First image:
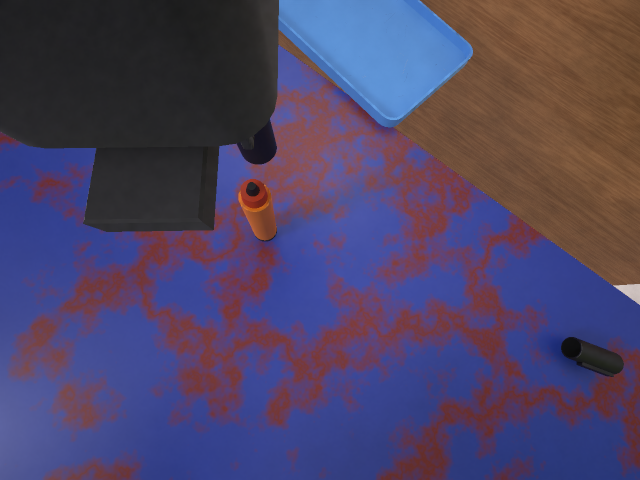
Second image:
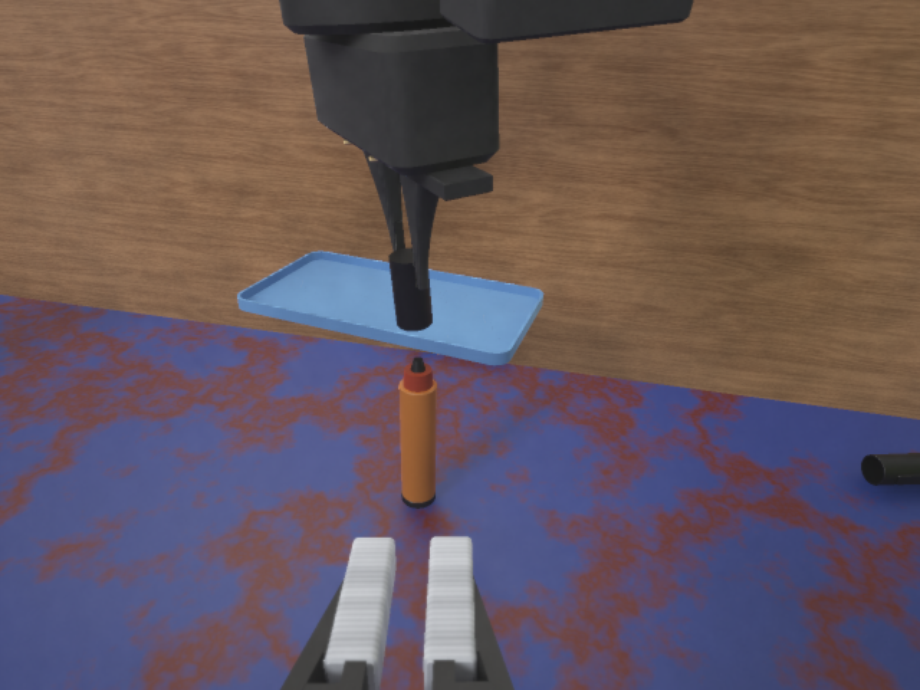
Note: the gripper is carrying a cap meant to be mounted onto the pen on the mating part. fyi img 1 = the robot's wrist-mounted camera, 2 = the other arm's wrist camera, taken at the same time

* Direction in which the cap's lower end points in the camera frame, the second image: [0.05, 0.84, 0.53]
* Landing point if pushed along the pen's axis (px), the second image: (415, 343)
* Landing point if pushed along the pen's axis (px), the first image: (261, 160)
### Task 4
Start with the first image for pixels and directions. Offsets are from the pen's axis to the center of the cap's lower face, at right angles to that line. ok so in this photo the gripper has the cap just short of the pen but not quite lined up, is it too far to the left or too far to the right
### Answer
too far to the right
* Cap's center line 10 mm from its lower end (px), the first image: (254, 136)
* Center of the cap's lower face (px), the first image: (259, 148)
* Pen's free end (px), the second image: (418, 359)
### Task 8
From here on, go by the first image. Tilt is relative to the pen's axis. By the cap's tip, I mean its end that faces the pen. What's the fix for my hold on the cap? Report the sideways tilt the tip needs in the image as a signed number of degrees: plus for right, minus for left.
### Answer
-5°
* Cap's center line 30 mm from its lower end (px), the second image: (409, 266)
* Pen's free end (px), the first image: (251, 185)
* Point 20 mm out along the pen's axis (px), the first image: (245, 167)
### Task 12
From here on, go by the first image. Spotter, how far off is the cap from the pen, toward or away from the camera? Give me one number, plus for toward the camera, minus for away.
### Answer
-13.4 mm
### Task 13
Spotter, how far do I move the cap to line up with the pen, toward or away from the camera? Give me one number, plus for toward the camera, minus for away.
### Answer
+13.4 mm
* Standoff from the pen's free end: 11.8 mm
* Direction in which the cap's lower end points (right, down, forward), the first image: [-0.01, 0.22, 0.97]
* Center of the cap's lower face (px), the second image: (414, 322)
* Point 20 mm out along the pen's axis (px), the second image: (417, 322)
